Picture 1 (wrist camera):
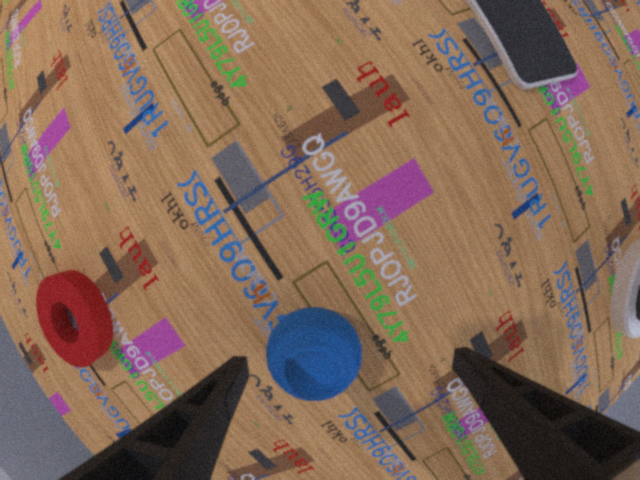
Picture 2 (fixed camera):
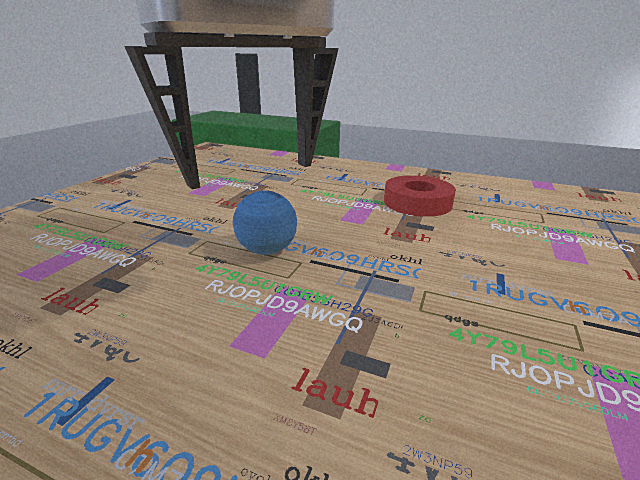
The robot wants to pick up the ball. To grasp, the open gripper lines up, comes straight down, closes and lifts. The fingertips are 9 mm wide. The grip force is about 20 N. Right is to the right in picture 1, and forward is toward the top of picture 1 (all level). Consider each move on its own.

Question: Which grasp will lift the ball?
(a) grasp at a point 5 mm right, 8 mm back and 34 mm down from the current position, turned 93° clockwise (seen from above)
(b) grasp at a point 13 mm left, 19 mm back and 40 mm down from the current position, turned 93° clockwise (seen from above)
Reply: (b)

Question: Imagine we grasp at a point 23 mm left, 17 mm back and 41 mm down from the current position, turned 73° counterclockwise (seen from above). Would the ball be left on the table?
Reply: No.

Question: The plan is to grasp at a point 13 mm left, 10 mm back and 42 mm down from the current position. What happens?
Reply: It's held firmly, and lifts cleanly.

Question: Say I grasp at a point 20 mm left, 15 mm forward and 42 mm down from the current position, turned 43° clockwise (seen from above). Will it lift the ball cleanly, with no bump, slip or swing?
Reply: No.

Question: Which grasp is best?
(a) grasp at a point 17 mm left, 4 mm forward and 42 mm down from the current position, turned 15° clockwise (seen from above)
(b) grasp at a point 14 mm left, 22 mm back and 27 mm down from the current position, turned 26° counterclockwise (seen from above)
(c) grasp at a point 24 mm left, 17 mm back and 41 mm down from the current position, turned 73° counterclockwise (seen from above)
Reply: (c)

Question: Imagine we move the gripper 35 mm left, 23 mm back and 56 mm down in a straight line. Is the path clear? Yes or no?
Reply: No

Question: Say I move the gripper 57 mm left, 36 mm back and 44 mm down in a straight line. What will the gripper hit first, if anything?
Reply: The ball
